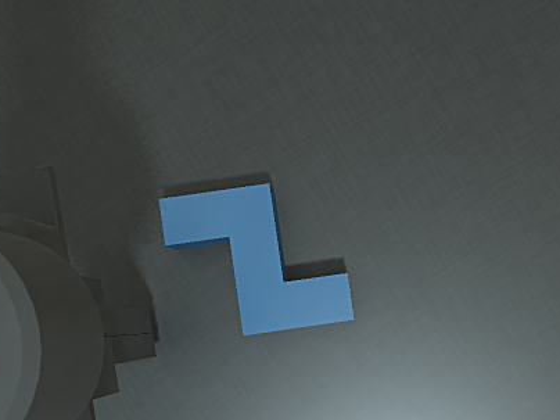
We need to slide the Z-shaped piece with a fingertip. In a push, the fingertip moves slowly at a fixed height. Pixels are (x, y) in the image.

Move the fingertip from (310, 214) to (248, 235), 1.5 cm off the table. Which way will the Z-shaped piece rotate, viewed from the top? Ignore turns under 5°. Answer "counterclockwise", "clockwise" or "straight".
counterclockwise
